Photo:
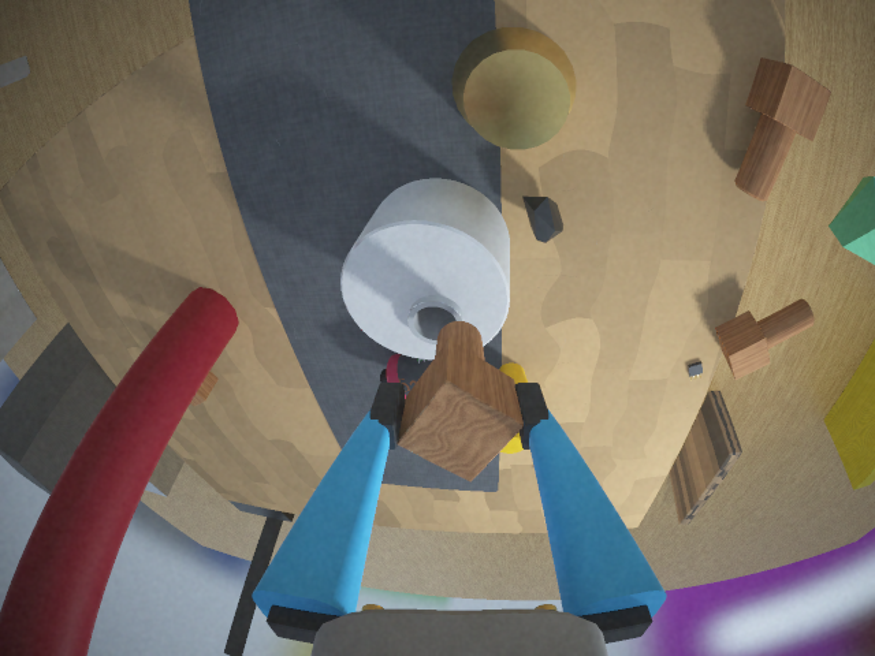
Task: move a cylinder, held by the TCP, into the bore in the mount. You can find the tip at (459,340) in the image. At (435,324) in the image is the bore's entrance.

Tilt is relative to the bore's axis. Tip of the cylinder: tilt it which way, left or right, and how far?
3° to the right

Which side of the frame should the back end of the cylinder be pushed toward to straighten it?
Left

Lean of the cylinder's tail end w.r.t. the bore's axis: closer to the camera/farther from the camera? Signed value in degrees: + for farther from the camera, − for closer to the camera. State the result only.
-19

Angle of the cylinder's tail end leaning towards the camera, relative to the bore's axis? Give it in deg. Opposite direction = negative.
19

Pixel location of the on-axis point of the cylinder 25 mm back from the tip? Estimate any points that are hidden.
(459,360)

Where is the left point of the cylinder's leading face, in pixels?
(440,337)

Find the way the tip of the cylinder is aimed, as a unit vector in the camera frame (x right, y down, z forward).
[0.00, -0.39, 0.92]

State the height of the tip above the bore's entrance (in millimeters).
10

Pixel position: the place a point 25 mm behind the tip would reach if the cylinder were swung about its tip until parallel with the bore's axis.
(454,372)

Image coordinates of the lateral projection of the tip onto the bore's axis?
(432,335)

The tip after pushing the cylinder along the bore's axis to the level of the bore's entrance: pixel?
(461,329)
